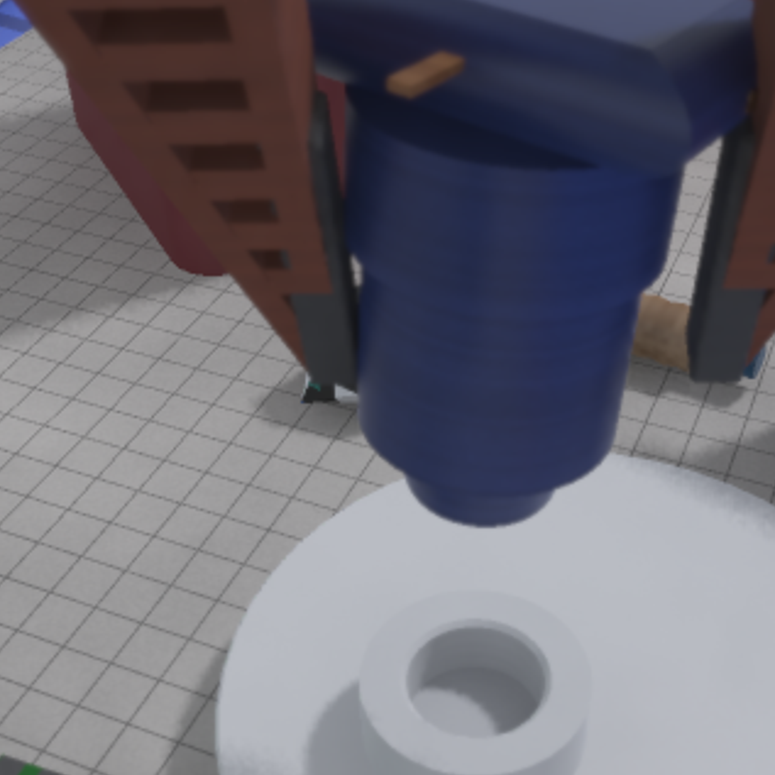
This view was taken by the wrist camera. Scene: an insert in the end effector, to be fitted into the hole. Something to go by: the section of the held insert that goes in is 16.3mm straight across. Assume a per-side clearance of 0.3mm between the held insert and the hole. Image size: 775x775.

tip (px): [480, 479]
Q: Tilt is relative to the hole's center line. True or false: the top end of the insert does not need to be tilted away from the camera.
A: True
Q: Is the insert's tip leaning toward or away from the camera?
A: It's leaning toward the camera.
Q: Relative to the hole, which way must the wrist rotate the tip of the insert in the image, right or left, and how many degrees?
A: Right, 3 degrees
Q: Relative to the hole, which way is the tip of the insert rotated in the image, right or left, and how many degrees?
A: Left, 3 degrees
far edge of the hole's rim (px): [477, 623]
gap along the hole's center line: 29.4 mm
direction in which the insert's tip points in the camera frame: [-0.06, 0.78, 0.63]
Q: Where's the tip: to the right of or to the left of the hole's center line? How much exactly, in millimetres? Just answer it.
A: left, 0.1 mm
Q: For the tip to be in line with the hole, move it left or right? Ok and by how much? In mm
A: right, 0.1 mm
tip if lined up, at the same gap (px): [480, 500]
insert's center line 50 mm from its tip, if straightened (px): [492, 16]
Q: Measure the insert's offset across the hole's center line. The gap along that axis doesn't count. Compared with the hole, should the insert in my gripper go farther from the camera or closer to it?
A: It should go closer to the camera.
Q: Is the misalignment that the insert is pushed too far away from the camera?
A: Yes
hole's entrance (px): [475, 676]
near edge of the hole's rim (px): [474, 734]
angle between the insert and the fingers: 19 degrees
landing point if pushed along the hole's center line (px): [475, 655]
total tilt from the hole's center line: 5 degrees
